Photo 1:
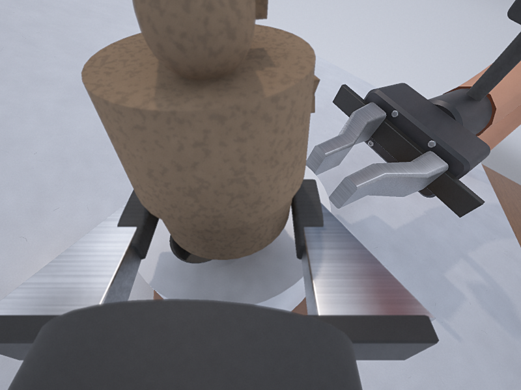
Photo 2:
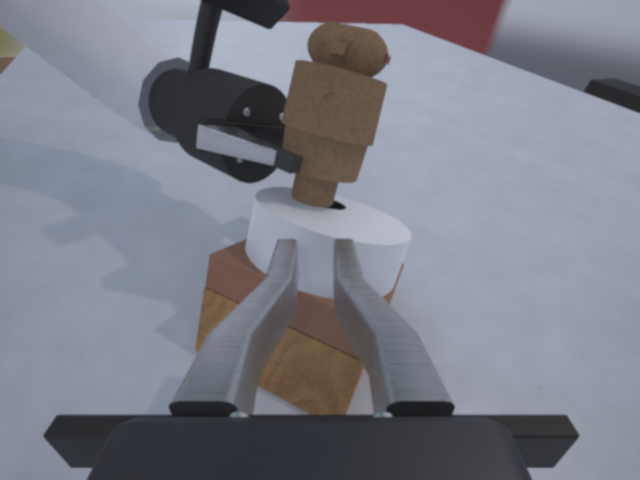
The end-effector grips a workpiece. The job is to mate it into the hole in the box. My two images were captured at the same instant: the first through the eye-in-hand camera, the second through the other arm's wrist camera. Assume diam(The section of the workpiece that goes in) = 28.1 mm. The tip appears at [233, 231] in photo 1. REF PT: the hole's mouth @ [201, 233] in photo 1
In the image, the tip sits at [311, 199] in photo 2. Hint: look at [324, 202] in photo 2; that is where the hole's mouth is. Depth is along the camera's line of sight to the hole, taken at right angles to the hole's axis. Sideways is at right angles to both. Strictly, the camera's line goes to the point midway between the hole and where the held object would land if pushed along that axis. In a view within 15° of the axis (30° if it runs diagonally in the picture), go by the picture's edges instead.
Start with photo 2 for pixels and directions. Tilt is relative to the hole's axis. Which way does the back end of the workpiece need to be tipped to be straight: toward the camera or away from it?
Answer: The back end needs to be tipped away from the camera.
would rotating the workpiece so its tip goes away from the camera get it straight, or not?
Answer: no
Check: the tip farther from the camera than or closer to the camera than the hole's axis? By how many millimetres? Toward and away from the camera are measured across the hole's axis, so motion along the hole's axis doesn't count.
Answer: Closer, 13 mm
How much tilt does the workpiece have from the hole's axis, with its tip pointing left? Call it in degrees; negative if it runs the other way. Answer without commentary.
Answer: 0
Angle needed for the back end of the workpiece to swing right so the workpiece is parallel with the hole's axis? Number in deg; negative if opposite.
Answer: 0
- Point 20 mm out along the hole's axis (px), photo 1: [190, 207]
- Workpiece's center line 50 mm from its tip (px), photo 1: [218, 143]
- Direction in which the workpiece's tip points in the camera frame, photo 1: [0.01, 0.67, 0.74]
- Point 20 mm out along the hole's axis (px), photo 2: [332, 173]
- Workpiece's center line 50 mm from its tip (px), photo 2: [330, 120]
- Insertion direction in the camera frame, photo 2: [-0.24, 0.91, 0.33]
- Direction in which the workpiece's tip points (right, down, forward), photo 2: [-0.23, 0.89, 0.39]
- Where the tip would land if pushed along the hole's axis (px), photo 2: [311, 203]
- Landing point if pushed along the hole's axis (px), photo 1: [233, 234]
